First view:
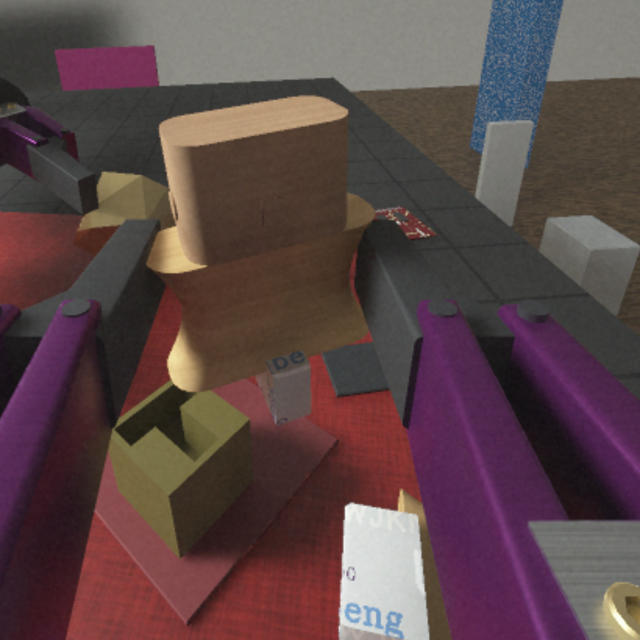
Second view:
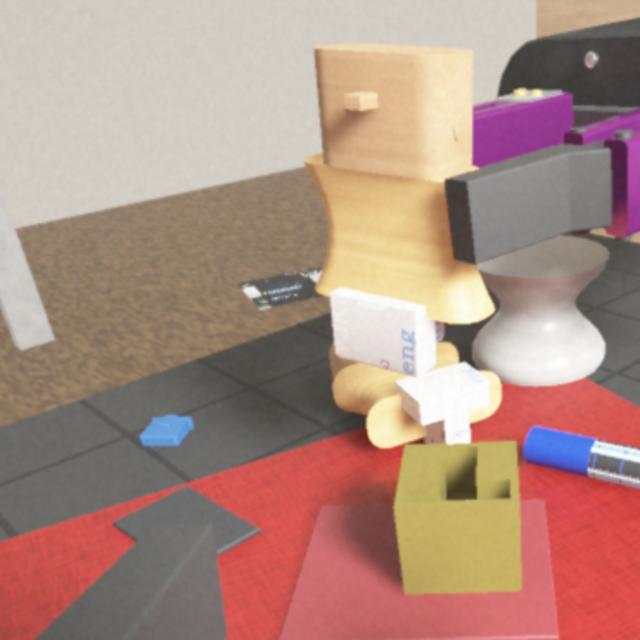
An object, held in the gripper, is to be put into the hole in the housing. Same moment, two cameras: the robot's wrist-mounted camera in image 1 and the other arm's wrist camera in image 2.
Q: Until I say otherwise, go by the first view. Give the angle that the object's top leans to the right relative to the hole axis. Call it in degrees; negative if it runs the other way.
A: -2.5
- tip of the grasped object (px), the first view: [275, 382]
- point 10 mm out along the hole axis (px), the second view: [456, 442]
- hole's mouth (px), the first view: [177, 424]
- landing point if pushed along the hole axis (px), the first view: [277, 442]
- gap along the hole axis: 25.7 mm
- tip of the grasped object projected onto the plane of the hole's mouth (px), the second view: [411, 425]
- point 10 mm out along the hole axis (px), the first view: [173, 402]
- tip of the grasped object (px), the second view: [404, 351]
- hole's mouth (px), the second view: [458, 472]
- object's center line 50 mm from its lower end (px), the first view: [263, 239]
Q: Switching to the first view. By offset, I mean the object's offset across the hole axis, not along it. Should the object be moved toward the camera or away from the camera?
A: away from the camera
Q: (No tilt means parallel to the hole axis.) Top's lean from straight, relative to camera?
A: 2.5° toward the camera.
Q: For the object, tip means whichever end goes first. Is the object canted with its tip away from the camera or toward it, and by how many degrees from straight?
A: Tip away from the camera, 2.5°
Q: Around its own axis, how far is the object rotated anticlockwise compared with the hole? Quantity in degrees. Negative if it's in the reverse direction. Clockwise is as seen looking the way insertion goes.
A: -29.2
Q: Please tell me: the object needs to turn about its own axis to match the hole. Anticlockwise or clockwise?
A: anticlockwise
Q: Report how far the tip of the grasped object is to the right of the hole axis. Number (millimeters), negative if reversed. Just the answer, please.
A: 31.8
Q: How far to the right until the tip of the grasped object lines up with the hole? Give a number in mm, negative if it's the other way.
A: -31.8
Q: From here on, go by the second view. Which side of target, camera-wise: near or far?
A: Far.
